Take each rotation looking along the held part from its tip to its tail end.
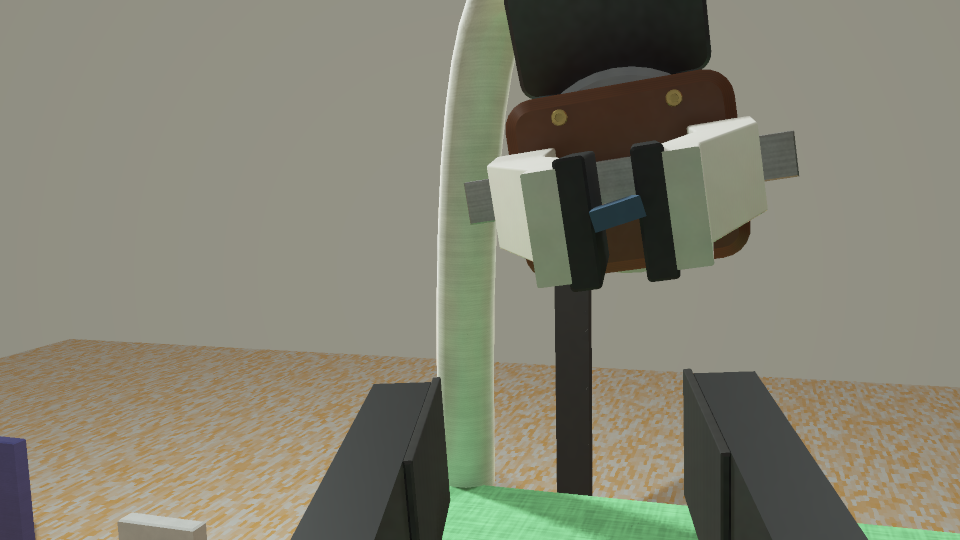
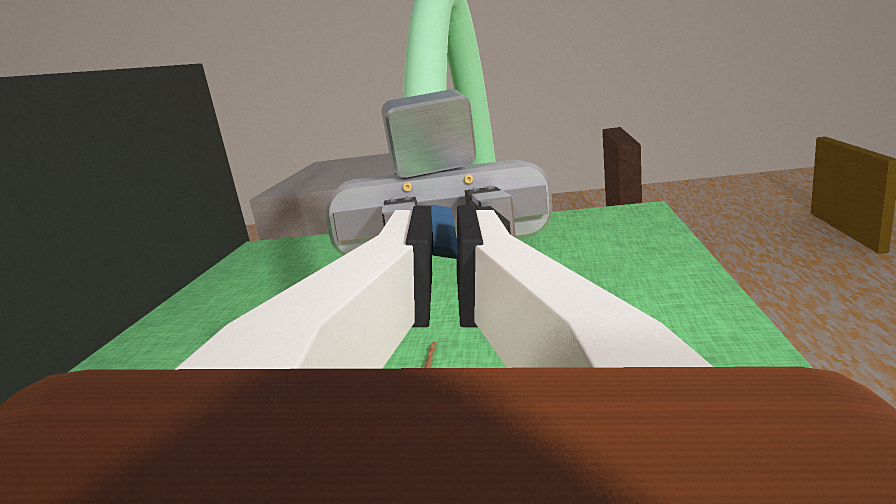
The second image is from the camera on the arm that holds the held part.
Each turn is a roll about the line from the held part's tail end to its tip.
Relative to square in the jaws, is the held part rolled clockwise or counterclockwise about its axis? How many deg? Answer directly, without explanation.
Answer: counterclockwise, 10 deg
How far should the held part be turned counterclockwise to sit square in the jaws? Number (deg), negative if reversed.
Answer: -10
